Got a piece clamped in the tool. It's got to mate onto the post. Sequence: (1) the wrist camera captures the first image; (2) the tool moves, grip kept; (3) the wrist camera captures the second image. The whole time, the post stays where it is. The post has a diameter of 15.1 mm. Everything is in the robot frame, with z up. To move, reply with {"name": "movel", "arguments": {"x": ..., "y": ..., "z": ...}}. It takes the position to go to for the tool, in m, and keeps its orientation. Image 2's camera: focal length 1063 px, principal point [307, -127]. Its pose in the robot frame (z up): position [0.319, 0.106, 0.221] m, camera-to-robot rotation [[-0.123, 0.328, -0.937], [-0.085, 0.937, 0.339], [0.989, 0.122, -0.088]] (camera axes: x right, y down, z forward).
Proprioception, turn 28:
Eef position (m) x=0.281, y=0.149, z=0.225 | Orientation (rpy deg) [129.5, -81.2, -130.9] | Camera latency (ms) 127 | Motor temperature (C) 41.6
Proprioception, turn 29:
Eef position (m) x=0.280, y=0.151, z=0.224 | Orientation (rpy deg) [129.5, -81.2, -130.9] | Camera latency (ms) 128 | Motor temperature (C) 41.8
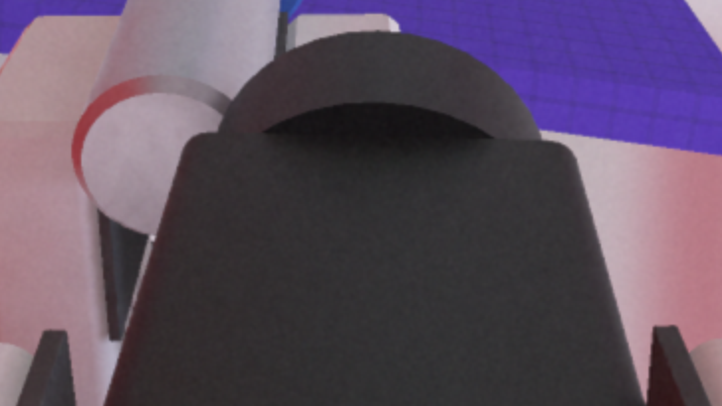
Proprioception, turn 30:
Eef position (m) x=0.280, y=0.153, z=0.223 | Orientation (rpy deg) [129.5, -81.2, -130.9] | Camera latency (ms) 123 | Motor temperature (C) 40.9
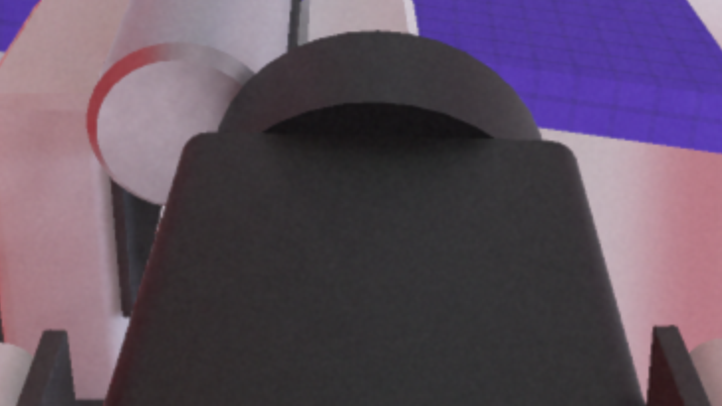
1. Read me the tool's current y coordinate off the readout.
0.153
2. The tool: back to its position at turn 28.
{"name": "movel", "arguments": {"x": 0.281, "y": 0.149, "z": 0.225}}
